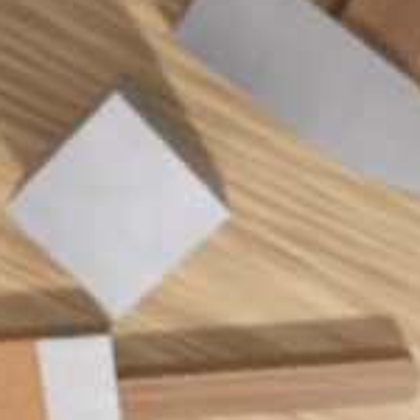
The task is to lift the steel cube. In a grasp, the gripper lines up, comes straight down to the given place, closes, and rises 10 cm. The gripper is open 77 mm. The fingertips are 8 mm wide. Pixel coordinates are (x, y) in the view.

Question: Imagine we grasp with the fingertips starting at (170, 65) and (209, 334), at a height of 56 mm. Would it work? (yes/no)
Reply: no
